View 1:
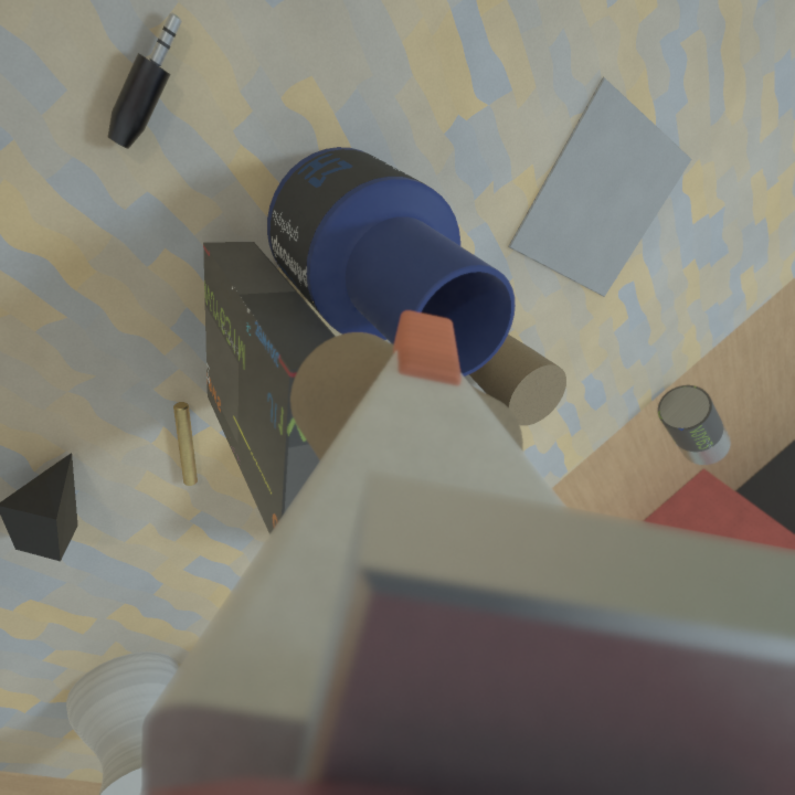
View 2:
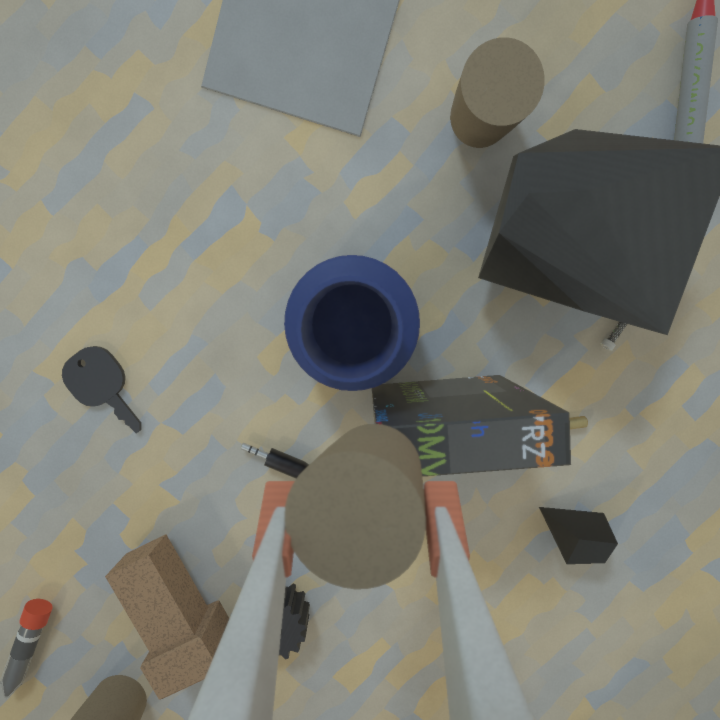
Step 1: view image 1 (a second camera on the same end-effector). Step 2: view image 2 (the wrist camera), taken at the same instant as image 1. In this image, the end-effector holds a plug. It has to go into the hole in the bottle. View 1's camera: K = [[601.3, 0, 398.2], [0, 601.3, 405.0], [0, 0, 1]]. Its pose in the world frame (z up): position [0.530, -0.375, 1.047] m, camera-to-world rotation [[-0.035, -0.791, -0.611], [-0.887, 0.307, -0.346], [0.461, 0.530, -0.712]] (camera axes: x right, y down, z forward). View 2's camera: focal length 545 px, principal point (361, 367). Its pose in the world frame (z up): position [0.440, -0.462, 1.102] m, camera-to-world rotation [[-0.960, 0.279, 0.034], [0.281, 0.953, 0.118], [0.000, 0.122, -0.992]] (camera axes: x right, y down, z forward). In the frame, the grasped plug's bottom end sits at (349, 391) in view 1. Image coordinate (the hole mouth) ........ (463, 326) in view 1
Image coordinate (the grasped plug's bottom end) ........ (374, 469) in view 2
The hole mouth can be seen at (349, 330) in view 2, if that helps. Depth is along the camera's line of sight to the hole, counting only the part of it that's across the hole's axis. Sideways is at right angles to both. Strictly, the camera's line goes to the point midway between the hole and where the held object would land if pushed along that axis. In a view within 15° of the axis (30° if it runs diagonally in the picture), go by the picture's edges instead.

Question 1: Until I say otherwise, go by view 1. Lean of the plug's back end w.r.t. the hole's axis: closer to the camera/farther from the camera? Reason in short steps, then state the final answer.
Leading end at (349, 391)
10 mm back along its center line: (369, 409)
If it were straight, that would be at (368, 415)
The difference has a component of 2.7 px closer to the camera
At about 3.47 px/mm, that's 2.7 / 3.47 = 0.8 mm
Its back end leans asin(0.8 / 10) = 5° that way, so its leading end points farther from the camera
Answer: closer
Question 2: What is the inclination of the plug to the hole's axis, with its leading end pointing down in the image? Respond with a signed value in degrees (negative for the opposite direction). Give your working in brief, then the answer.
Leading end at (349, 391)
10 mm back along its center line: (369, 409)
If it were straight, that would be at (368, 415)
The difference has a component of 5.6 px up in the image
At about 4.67 px/mm, that's 5.6 / 4.67 = 1.2 mm
Its back end leans asin(1.2 / 10) = 7° that way, so its leading end points down in the image
Answer: 7
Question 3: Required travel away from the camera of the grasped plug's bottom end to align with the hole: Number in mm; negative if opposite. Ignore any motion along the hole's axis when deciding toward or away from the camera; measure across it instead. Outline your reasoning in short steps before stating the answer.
Leading end at (349, 391), hole at (463, 326)
Gap along the axis ≈ 16.9 mm
Pushed straight in, it lands at (321, 356)
Its miss has a component of 81.1 px closer to the camera
Scale that way ≈ 2.97 px/mm
Offset = 81.1 / 2.97 = 27.3 mm
Answer: 27.3
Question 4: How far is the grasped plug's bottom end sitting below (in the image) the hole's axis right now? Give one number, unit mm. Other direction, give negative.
31.2
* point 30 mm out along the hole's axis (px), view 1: (532, 381)
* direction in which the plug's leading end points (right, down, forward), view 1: [-0.50, -0.40, 0.77]
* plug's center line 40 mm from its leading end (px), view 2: (353, 520)
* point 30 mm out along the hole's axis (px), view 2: (347, 336)
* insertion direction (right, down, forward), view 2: [0.00, -0.12, 0.99]
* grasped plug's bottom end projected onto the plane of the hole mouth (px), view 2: (373, 453)
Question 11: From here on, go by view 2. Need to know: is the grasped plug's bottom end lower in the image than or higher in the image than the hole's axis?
lower
